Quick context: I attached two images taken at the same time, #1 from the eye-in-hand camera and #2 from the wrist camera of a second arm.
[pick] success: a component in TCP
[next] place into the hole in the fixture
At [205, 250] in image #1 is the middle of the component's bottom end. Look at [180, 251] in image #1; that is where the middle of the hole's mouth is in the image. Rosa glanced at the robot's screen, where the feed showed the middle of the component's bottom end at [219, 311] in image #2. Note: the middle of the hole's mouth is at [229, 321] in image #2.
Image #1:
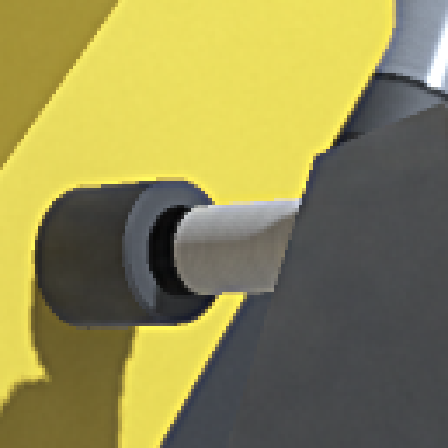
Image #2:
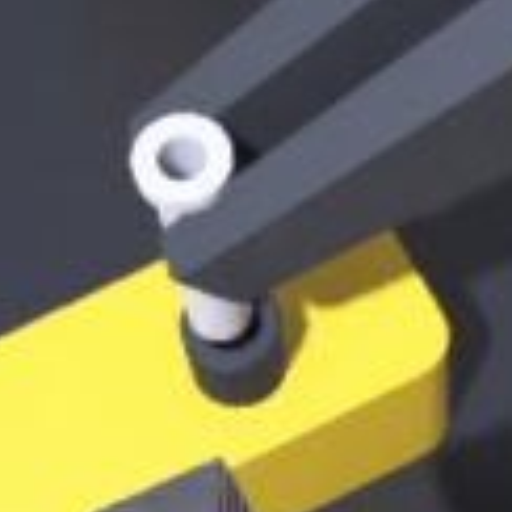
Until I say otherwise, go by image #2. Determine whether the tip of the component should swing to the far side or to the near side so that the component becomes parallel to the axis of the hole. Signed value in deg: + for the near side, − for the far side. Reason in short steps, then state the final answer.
If it were straight, the component would be seen about 27° from end-on
It's seen about 27° from end-on
Its tail end leans 27 - 27 = 0°
=> 0
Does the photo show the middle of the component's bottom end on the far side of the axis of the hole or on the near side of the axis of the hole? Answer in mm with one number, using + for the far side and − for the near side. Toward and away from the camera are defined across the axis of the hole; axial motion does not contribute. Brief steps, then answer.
Image #2: tip at [219, 311], hole at [229, 321]
Image #1: tip at [205, 250], hole at [180, 251]
Let g be the gap along the axis, d the offset away from image #2's camera, and s the offset to the right in image #2
s ≈ -0.8 mm
In image #2 it looks 1.3 mm out along the axis: 0.44 g + 0.9 d = 1.3
In image #1 it looks 1.9 mm out along the axis: 0.7 g + 0.39 d - 0.6 s = 1.9
Solving: g = 1.7 mm, d = 0.6 mm
=> 0.6
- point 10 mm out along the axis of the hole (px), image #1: [273, 245]
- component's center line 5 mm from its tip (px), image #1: [251, 247]
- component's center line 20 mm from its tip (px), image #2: [197, 222]
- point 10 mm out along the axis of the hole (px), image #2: [219, 279]
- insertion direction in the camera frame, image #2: [0.04, 0.30, 0.95]
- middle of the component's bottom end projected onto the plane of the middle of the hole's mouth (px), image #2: [221, 318]
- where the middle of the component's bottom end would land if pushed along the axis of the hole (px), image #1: [189, 251]
